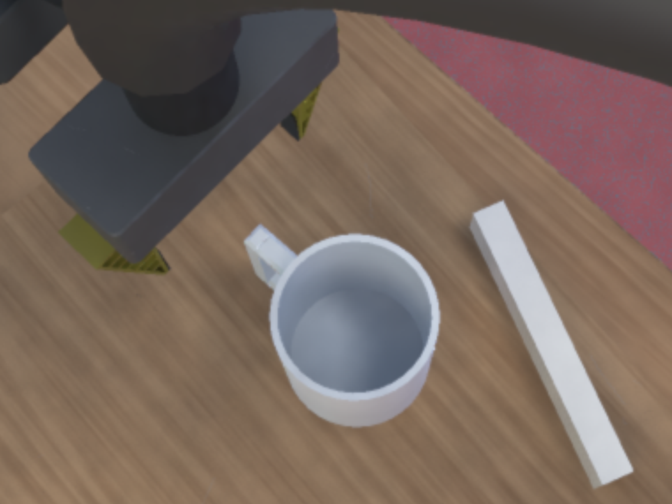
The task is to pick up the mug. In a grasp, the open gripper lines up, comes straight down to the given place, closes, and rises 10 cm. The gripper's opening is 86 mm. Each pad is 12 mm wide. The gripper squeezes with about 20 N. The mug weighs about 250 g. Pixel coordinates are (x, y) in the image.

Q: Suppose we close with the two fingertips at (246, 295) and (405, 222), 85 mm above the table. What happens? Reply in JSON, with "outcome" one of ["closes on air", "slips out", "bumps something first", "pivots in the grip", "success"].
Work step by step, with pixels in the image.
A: Way in: clear.
The fingers overlap it by 18 mm from their tips.
Width at the pads: 51 mm
Once gripped, the pads press on it head-on.
Weight: about 250 g
Center of mass: (347, 331), 30 mm horizontally from the middle of where it's gripped
The pads can hold that.
Answer: {"outcome": "success"}
